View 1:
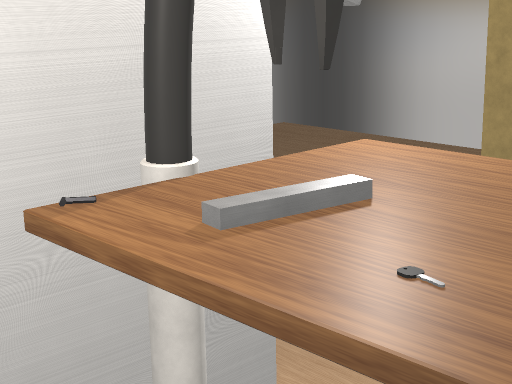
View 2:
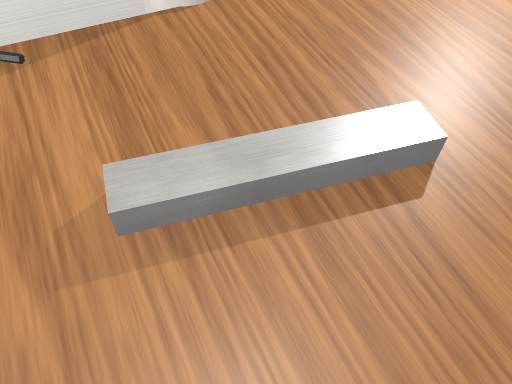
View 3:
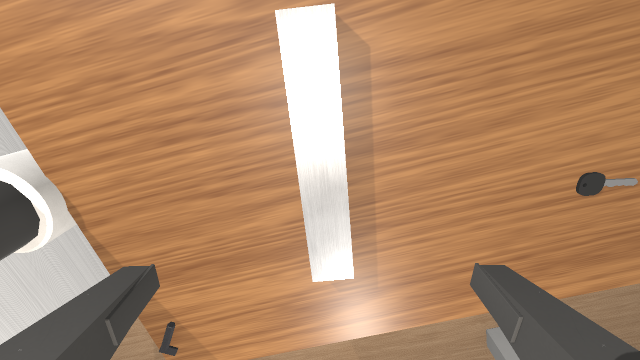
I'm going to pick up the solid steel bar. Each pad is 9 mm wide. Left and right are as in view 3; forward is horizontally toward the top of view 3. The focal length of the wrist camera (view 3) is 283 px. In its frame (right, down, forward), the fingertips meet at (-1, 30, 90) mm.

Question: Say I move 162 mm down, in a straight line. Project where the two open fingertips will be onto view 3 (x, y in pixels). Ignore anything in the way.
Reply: (257, 145) and (374, 145)

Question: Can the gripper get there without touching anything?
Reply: Yes.

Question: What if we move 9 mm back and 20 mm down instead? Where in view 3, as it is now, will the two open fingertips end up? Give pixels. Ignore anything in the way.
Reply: (189, 258) and (441, 257)

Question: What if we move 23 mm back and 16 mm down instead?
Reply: (190, 293) and (440, 291)
